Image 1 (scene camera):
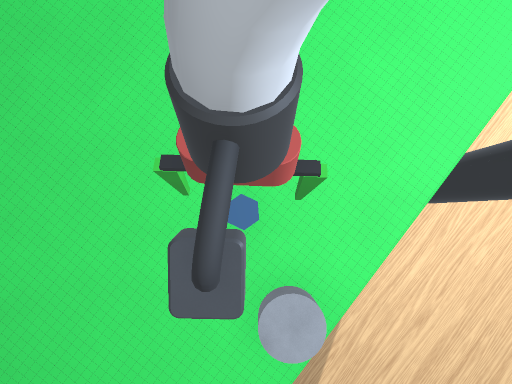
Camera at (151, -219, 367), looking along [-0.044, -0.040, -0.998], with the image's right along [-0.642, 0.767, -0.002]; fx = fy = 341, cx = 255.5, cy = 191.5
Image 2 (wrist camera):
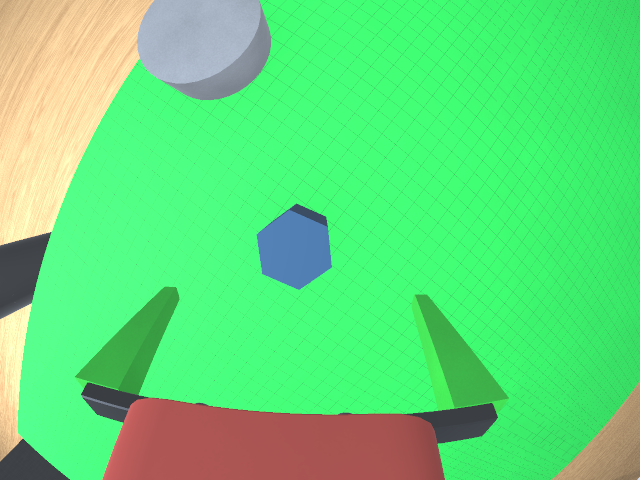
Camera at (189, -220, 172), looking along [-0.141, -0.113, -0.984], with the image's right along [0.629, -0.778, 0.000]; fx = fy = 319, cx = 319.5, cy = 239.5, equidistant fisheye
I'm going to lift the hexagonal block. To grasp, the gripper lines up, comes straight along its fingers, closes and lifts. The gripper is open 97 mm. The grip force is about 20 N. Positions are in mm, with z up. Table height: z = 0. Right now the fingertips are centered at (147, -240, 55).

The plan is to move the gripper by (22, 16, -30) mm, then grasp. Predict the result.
It's held firmly, and lifts cleanly.
